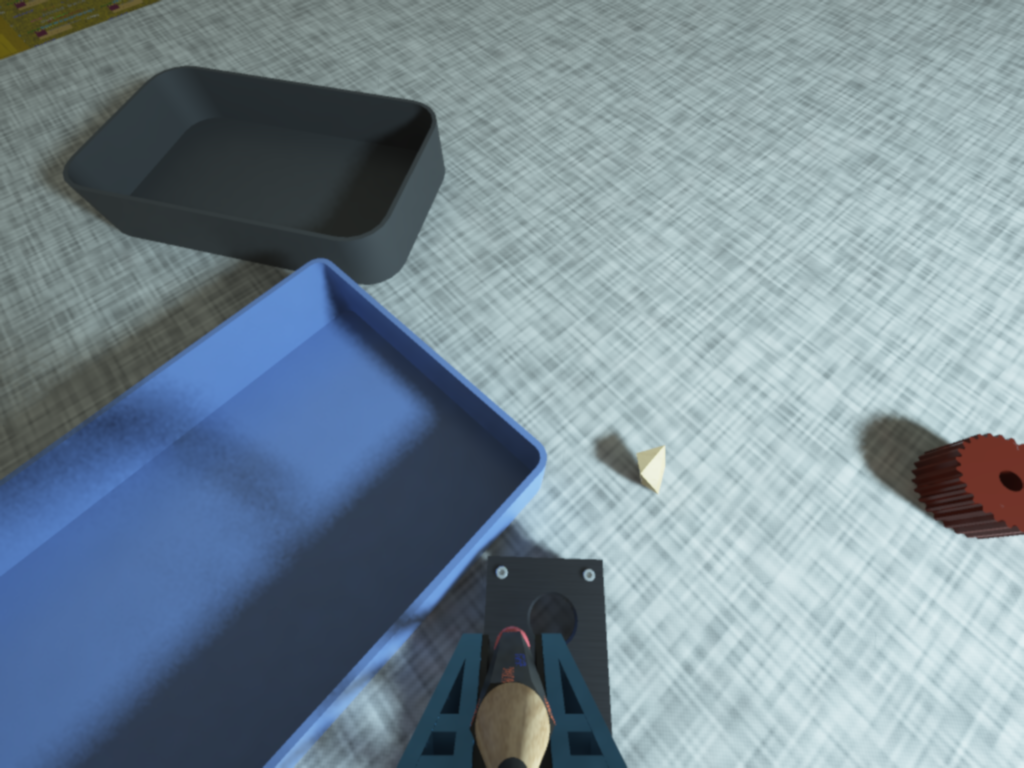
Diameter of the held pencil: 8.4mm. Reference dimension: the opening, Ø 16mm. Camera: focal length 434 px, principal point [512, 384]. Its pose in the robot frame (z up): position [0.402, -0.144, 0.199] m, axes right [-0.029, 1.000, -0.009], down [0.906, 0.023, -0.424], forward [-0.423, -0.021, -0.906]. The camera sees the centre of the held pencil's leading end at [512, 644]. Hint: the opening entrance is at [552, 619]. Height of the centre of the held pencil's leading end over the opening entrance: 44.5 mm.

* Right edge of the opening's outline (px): [575, 619]
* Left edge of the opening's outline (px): [529, 619]
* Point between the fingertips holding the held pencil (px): [511, 656]
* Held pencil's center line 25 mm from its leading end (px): [512, 657]
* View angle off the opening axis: 5°
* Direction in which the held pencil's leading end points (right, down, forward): [0.00, 0.44, 0.90]
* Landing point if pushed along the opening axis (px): [513, 629]
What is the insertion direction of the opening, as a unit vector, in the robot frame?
[0.00, 0.00, -1.00]
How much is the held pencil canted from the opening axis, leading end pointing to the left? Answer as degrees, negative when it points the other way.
1
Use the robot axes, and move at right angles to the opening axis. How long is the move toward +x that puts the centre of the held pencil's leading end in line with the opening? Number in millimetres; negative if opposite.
-3.4
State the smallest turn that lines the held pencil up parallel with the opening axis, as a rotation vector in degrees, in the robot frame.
[0, 1, 0]
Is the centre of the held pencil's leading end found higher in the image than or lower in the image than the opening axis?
Lower
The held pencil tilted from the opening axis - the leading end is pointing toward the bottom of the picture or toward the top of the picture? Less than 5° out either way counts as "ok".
ok
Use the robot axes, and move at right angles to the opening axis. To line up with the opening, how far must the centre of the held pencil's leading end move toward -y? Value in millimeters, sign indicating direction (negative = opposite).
-13.8
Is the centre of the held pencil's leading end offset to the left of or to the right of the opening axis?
Left
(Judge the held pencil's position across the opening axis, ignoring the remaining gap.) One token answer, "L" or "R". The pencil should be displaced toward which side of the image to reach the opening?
R
